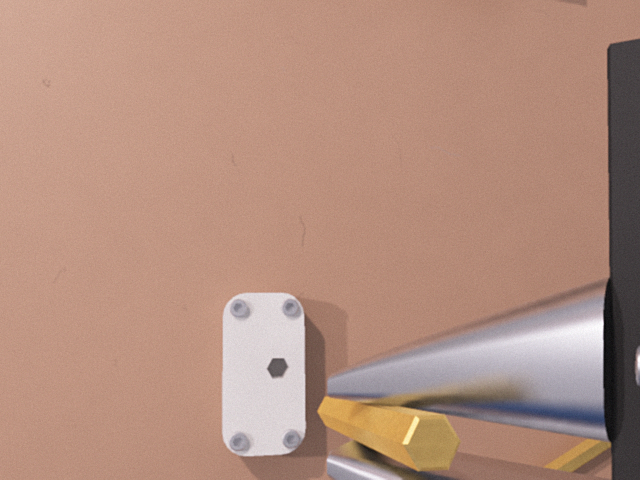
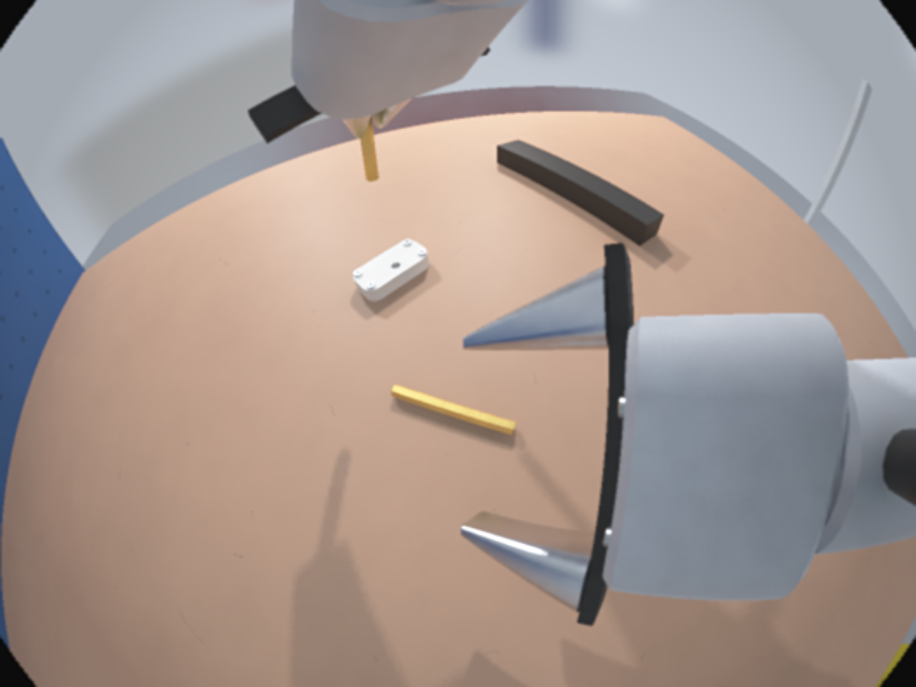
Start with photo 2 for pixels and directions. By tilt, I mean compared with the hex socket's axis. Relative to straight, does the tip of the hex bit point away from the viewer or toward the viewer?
toward
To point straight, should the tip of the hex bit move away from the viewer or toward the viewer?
away
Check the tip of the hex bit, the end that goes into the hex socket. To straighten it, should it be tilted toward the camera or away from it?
Away from it
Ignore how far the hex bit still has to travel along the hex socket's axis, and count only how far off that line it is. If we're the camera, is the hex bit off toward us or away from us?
toward us
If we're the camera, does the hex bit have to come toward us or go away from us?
away from us
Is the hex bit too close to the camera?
Yes.
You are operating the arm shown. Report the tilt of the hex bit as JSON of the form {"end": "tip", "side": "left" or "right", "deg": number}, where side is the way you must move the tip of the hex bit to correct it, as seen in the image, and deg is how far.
{"end": "tip", "side": "right", "deg": 5}
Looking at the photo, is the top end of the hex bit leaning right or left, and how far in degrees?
Right, 5°
